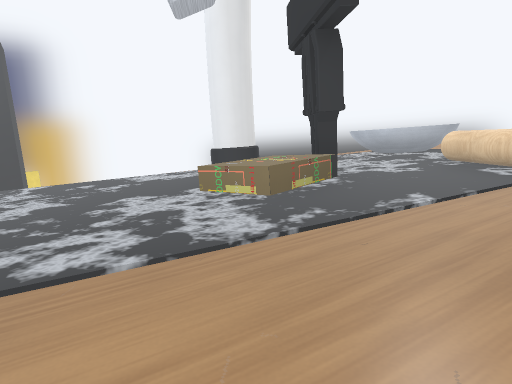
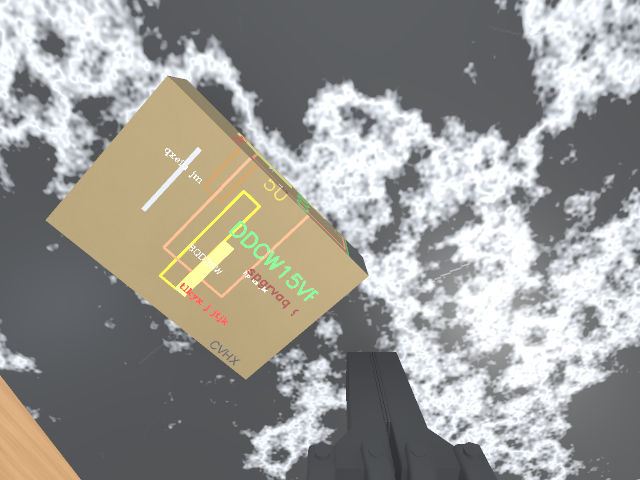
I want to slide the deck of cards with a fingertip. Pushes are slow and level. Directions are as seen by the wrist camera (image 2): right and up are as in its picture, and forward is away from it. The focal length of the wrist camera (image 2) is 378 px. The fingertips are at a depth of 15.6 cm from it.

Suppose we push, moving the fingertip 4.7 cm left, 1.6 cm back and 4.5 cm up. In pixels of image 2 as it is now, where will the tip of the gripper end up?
(249, 262)

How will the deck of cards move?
It slides along with almost no turn.

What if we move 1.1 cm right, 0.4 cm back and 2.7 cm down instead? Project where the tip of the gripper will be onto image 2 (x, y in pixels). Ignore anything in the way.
(399, 441)
